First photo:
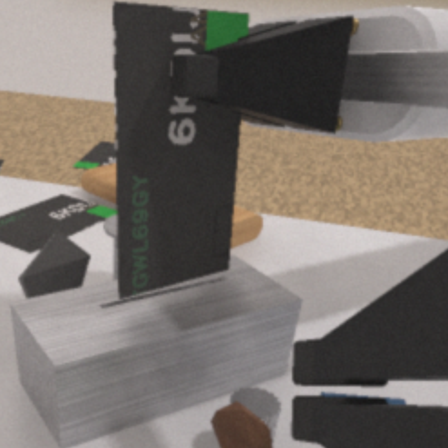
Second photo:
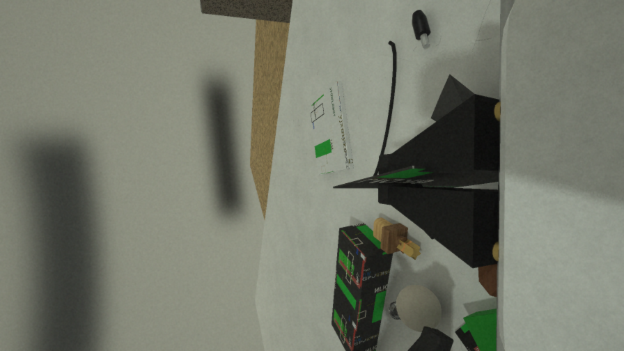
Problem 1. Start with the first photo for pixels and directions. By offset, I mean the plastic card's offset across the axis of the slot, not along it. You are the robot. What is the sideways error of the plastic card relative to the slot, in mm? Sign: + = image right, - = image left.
+3.8 mm
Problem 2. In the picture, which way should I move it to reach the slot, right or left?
left
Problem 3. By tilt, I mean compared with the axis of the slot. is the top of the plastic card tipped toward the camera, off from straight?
no
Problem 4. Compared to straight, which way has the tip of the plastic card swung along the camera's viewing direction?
Toward the camera
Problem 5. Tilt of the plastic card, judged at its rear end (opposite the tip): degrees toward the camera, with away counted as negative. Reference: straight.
-8°
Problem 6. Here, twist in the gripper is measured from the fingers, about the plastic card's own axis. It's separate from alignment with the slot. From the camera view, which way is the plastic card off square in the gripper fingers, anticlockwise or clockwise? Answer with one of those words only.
anticlockwise
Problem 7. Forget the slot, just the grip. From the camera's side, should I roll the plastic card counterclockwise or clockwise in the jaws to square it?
clockwise
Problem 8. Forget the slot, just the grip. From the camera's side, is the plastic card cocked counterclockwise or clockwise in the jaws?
counterclockwise
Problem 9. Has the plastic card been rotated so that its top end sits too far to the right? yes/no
no
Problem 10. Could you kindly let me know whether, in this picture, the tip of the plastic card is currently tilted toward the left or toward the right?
The tip is tilted toward the right.
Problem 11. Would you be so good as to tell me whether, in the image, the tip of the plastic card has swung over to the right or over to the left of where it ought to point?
It has swung 2° over to the right.
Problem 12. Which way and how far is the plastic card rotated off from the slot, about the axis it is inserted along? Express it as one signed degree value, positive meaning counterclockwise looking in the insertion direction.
+9°
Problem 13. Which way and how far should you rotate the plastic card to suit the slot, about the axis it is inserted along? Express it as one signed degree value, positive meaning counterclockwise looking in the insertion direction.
-9°
